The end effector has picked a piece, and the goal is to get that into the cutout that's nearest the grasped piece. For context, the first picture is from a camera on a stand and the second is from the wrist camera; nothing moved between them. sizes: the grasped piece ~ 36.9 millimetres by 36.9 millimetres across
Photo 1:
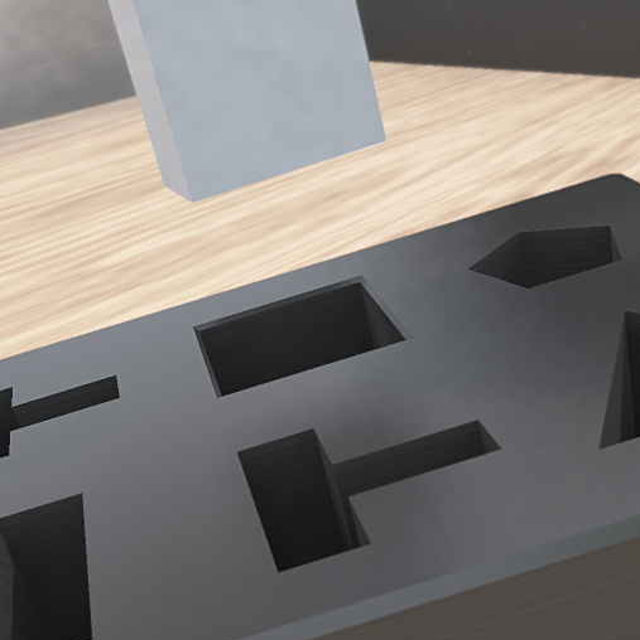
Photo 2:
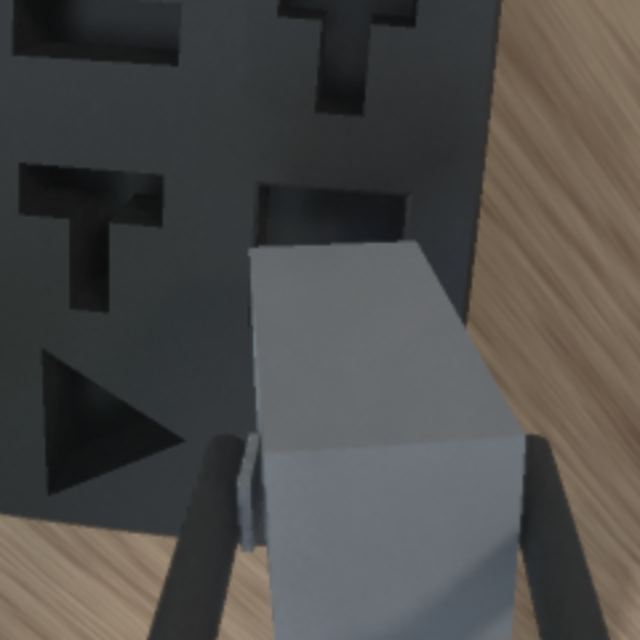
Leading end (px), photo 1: (267, 164)
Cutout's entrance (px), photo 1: (295, 331)
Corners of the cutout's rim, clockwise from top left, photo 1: (197, 326), (359, 277), (407, 337), (221, 394)
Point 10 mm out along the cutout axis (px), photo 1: (283, 287)
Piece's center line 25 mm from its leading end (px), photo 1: (231, 30)
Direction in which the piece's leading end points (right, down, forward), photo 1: [0.27, 0.88, 0.39]
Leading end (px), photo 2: (334, 322)
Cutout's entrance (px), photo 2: (327, 262)
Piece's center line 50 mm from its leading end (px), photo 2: (360, 422)
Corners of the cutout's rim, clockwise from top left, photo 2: (259, 185), (407, 197), (394, 335), (251, 324)
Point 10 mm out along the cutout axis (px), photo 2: (326, 274)
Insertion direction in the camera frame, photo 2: [0.00, -0.24, 0.97]
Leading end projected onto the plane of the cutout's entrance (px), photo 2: (339, 274)
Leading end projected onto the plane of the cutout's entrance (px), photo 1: (306, 322)

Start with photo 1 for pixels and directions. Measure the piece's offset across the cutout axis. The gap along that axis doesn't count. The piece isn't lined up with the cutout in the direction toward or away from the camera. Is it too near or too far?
Too far

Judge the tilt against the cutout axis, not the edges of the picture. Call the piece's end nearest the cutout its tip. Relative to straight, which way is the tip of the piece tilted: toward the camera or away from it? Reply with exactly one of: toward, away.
toward

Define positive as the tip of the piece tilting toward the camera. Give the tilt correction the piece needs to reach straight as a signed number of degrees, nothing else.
-8

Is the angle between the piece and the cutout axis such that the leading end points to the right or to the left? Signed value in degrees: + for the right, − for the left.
1

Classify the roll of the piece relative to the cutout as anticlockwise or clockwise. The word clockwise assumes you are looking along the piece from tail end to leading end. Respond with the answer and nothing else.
Anticlockwise

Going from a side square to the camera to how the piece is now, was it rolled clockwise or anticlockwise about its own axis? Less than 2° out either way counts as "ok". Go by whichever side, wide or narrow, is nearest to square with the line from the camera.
Anticlockwise
